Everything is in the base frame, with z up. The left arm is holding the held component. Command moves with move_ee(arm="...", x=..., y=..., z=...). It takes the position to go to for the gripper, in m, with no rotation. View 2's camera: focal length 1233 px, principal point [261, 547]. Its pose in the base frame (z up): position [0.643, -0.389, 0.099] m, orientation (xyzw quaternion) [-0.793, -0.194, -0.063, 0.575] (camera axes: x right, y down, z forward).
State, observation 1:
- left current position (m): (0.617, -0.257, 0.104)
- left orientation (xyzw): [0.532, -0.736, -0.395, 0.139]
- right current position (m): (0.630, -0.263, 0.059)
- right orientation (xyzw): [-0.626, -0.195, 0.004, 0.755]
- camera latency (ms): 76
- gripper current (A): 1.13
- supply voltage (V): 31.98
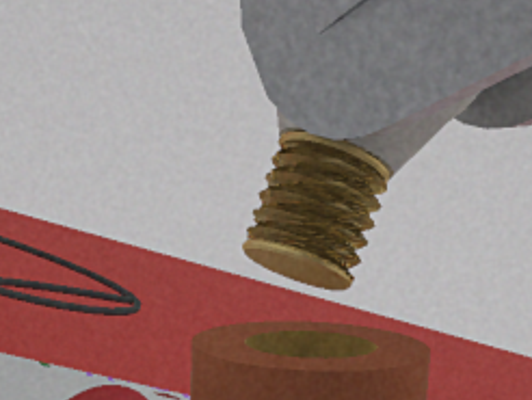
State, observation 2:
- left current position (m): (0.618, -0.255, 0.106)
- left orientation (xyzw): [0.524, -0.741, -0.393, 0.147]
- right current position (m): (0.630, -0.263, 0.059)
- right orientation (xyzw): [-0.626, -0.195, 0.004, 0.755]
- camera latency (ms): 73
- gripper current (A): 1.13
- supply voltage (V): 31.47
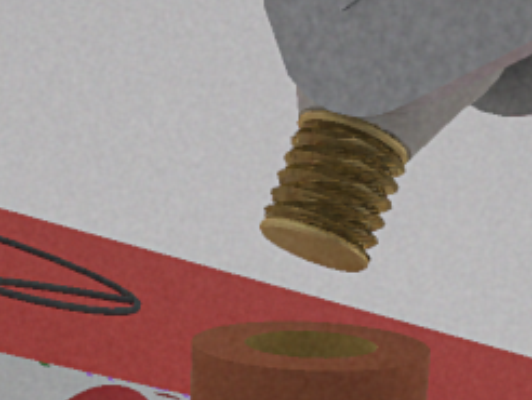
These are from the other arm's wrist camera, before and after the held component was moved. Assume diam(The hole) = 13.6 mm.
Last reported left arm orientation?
[0.524, -0.741, -0.393, 0.147]
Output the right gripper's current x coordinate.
0.630
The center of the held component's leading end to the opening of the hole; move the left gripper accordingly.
move_ee(arm="left", x=0.621, y=-0.254, z=0.097)
